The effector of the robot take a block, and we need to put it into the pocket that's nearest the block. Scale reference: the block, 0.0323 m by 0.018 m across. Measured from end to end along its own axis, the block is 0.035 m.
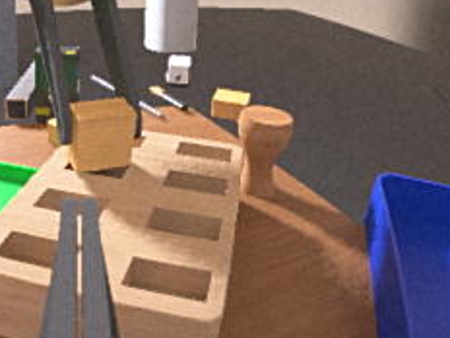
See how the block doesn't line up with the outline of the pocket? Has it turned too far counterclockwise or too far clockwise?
counterclockwise
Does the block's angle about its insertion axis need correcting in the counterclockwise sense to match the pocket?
No.
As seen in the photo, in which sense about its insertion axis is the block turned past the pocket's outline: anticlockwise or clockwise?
anticlockwise
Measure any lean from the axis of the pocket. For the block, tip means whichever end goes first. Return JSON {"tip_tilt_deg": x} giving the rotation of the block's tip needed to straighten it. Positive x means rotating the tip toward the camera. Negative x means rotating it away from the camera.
{"tip_tilt_deg": 8}
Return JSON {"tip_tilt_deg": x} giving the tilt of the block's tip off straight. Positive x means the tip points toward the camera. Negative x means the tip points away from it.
{"tip_tilt_deg": -8}
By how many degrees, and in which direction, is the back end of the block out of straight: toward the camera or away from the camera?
8°, toward the camera
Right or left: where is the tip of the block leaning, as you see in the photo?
left
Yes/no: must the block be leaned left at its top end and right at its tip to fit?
yes
